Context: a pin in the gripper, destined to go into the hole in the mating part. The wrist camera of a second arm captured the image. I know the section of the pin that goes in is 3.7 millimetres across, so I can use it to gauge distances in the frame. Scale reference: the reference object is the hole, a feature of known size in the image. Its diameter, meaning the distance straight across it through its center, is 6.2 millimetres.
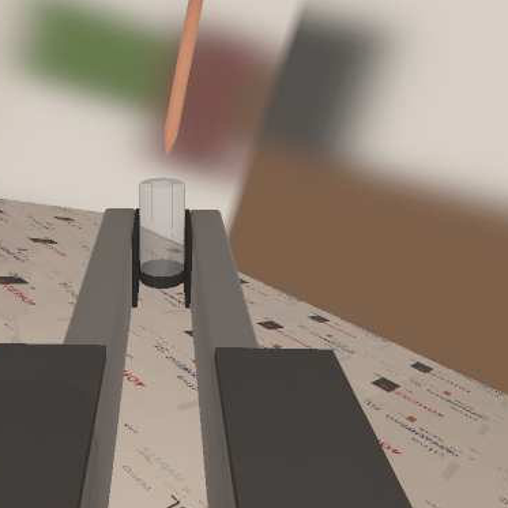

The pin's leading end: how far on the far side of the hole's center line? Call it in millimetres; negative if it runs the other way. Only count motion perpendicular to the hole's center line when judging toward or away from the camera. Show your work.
Tip at (166, 156), hole at (162, 183)
Gap along the axis ≈ 8.3 mm
Pushed straight in, it lands at (166, 184)
Its miss has a component of 1.5 px nearer to the camera
Scale that way ≈ 0.88 px/mm
Offset = 1.5 / 0.88 = 1.7 mm
Answer: -1.7

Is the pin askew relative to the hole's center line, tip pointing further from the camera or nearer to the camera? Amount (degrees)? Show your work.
If it were straight, the pin would be seen about 79° from end-on
It's seen about 76° from end-on
Its back end leans 79 - 76 = 3° nearer to the camera, so its tip points further from the camera
Answer: 3 deg further

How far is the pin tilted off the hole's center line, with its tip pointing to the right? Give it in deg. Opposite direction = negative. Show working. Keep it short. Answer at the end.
Tip at (166, 156)
30 mm back along its center line: (187, 43)
If it were straight, that would be at (166, 41)
The difference has a component of 21.1 px to the right
At about 3.88 px/mm, that's 21.1 / 3.88 = 5.4 mm
Its back end leans asin(5.4 / 30) = 10° that way, so its tip points to the left
Answer: -10

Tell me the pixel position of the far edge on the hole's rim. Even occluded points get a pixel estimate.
(162, 180)

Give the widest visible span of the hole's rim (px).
22

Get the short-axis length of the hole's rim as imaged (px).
5

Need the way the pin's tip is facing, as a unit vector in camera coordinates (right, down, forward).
[-0.17, 0.91, 0.38]
